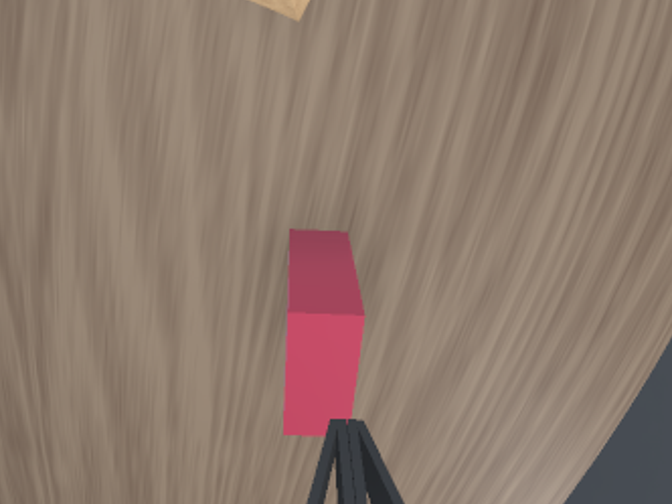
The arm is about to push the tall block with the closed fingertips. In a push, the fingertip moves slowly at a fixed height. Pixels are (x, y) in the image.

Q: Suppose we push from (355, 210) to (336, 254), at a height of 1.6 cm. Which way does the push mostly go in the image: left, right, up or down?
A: down

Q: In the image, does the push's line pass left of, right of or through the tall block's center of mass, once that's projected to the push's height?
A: Through it

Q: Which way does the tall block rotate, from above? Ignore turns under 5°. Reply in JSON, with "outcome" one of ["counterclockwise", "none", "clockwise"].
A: {"outcome": "none"}
